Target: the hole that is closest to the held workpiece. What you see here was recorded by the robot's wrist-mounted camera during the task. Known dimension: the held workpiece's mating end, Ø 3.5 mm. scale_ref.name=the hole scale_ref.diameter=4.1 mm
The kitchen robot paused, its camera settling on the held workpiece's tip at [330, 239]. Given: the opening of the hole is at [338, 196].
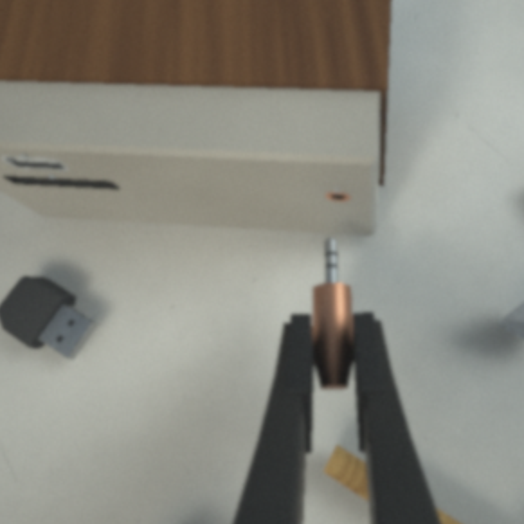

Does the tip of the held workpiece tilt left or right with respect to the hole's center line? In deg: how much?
left, 6°
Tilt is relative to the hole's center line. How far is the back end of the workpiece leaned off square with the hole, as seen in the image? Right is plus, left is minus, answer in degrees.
6°
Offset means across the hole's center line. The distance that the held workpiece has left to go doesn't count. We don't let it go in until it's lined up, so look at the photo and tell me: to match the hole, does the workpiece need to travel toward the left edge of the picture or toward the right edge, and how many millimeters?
Toward the right edge, 1.0 mm
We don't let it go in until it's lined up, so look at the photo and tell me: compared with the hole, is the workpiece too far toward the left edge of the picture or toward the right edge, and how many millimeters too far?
Toward the left edge, 1.0 mm
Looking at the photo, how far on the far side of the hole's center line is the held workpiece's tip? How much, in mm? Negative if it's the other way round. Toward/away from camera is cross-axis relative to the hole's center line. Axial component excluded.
12.8
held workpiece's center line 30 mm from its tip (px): [333, 351]
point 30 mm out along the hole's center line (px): [328, 312]
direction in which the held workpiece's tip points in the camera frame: [-0.02, -0.86, 0.51]
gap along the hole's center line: 8.0 mm
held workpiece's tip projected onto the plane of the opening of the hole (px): [332, 212]
